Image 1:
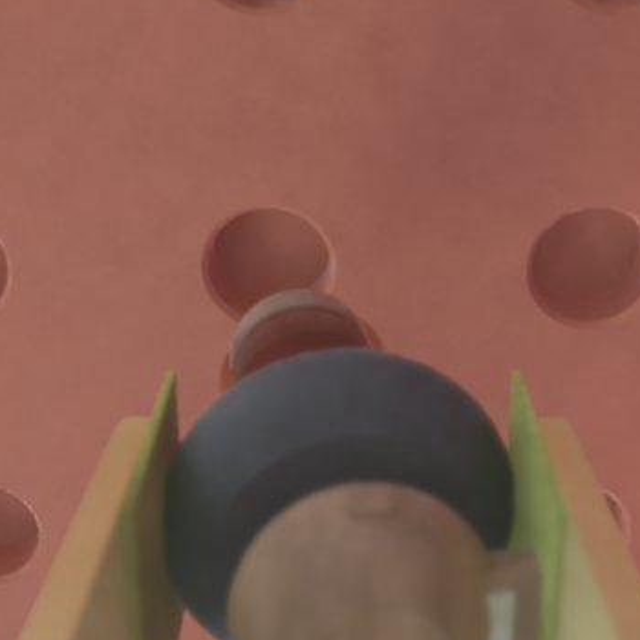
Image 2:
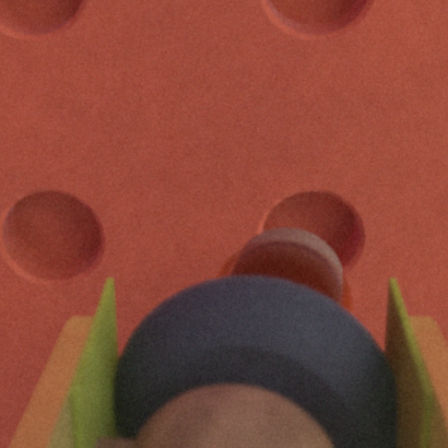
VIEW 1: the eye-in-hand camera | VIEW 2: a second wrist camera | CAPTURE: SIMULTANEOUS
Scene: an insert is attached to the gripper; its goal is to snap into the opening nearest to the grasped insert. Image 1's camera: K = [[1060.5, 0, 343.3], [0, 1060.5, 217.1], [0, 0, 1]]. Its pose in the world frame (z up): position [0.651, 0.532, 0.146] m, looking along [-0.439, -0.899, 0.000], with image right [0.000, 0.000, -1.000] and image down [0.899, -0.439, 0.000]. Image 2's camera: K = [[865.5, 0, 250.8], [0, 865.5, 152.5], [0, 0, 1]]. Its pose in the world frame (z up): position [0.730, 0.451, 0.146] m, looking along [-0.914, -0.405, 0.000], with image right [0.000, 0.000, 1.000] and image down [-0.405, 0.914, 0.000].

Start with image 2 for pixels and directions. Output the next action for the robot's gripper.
Swing the insert's tail end 9° right, pivoting on its tip. Shift the insert 3.9 mm right and 3.1 mm away from the camera. Then guide it straight in.
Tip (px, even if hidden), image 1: x=297, y=347
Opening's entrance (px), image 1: x=269, y=268
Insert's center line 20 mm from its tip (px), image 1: x=321, y=443
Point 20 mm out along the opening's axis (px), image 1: x=257, y=338
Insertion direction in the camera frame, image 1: [0.00, -0.34, 0.94]
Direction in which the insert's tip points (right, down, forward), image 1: [-0.16, -0.35, 0.92]
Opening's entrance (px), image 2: x=311, y=238
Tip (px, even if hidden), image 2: x=289, y=275
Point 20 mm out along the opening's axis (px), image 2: x=320, y=301
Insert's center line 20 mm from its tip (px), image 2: x=269, y=352
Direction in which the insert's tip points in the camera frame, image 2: [0.16, -0.33, 0.93]
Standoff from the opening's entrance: 17.1 mm
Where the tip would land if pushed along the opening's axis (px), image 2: x=284, y=223
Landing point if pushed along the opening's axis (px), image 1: x=302, y=287
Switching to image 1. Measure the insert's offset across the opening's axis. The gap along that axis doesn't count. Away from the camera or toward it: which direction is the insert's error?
Away from the camera.
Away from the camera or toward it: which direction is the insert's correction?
Toward the camera.
